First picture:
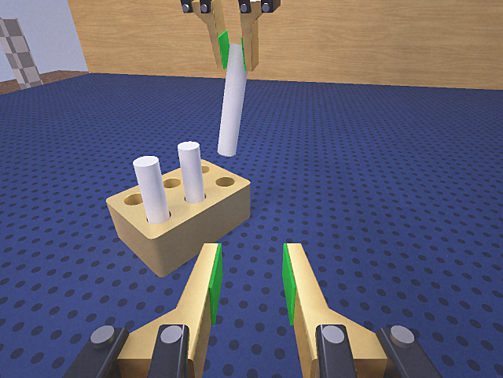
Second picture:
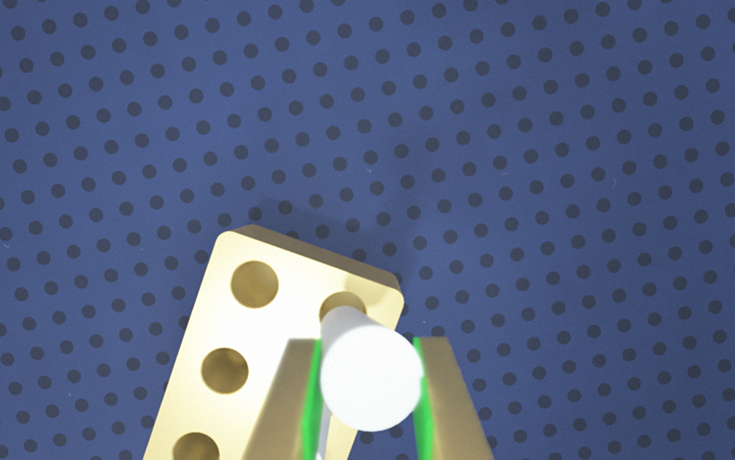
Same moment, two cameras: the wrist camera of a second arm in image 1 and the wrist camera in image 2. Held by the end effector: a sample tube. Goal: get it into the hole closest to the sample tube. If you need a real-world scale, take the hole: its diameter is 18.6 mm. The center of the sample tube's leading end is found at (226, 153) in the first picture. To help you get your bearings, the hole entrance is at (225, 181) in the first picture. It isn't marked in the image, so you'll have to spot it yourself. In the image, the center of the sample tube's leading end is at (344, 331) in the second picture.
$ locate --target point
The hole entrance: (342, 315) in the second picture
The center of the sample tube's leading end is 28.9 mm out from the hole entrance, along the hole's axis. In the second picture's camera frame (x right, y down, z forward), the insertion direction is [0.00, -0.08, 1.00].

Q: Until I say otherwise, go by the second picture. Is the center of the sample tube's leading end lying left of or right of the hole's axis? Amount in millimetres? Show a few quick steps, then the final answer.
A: Tip at (344, 331), hole at (342, 315)
Gap along the axis ≈ 28.9 mm
Pushed straight in, it lands at (347, 310)
Its miss has a component of 4.8 px right
Scale that way ≈ 2.56 px/mm
Offset = 4.8 / 2.56 = 1.9 mm
So: Right, 1.9 mm
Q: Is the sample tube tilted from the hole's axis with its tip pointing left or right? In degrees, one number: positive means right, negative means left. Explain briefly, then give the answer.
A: Tip at (344, 331)
50 mm back along its center line: (355, 349)
If it were straight, that would be at (335, 388)
The difference has a component of 20.0 px right
At about 4.17 px/mm, that's 20.0 / 4.17 = 4.8 mm
Its tail end leans asin(4.8 / 50) = 6° that way, so its tip points left
So: -6
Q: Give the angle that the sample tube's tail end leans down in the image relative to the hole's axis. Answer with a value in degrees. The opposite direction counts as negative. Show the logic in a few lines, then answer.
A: Tip at (344, 331)
50 mm back along its center line: (355, 349)
If it were straight, that would be at (335, 388)
The difference has a component of 37.0 px up in the image
At about 4.07 px/mm, that's 37.0 / 4.07 = 9.1 mm
Its tail end leans asin(9.1 / 50) = 10° that way, so its tip points down in the image
So: -10
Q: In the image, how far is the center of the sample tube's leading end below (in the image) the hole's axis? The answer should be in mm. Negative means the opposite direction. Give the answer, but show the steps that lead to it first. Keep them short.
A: Tip at (344, 331), hole at (342, 315)
Gap along the axis ≈ 28.9 mm
Pushed straight in, it lands at (347, 310)
Its miss has a component of 4.9 px up in the image
Scale that way ≈ 2.52 px/mm
Offset = 4.9 / 2.52 = 1.9 mm
So: -1.9
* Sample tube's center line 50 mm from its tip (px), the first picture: (233, 97)
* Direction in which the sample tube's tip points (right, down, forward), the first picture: [-0.16, 0.90, 0.41]
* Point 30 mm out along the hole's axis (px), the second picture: (338, 337)
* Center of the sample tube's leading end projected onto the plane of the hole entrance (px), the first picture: (227, 180)
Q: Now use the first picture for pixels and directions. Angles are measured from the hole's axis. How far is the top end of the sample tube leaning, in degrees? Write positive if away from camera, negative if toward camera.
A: +7°
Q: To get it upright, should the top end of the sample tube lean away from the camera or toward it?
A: toward
